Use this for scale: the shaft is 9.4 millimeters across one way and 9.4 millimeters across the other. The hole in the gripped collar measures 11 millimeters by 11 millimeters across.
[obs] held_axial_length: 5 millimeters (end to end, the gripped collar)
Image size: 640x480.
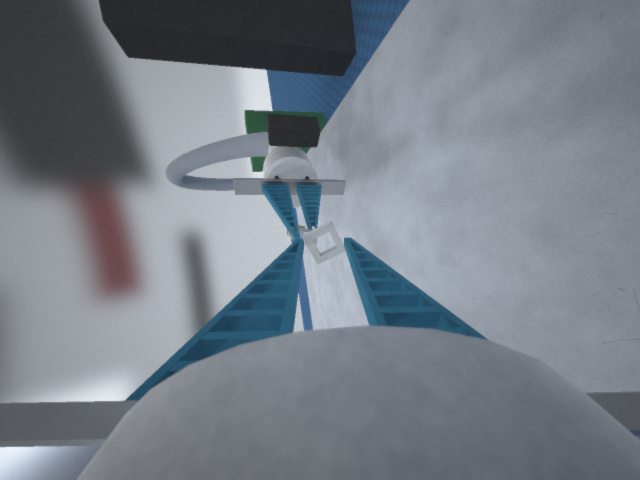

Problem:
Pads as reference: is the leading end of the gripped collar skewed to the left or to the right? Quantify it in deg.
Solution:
Can't tell exactly from this view: probably between 17° left and 11° right. I'd look again from closer, or from another side.
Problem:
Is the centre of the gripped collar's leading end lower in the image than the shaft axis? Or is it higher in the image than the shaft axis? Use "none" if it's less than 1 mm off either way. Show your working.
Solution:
Leading end at [324, 241], shaft at [311, 238]
Gap along the axis ≈ 25.1 mm
Pushed straight on, it lands at [314, 237]
Its miss has a component of 0.5 px toward the top of the picture
Scale that way ≈ 1.41 px/mm
Offset = 0.5 / 1.41 = 0.4 mm
So: none
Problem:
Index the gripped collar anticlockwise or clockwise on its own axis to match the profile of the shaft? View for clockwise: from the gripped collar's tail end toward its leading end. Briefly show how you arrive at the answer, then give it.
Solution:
Across its leading end, its midline runs from [309, 248] to [338, 234]
Matched to the shaft, that would run from [308, 241] to [340, 241]
So it's rolled about 28° anticlockwise
So: Clockwise
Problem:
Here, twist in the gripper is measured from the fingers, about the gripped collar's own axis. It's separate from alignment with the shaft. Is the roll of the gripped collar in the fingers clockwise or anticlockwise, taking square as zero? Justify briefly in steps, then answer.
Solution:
Across its leading end, its midline runs from [309, 248] to [338, 234]
Square in the fingers, that would run from [308, 242] to [340, 241]
So it's rolled about 26° anticlockwise
So: Anticlockwise
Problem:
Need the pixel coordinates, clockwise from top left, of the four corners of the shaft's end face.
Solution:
[306, 233], [316, 233], [316, 243], [306, 243]
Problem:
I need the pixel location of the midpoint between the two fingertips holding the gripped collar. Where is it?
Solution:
[324, 241]
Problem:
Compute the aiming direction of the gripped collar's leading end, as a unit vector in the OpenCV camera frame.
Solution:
[-0.04, -0.36, 0.93]
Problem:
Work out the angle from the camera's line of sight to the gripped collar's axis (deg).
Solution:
20°
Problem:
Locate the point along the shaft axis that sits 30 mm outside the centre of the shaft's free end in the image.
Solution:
[322, 243]
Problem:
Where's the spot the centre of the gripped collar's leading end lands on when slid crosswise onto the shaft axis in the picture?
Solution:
[320, 242]
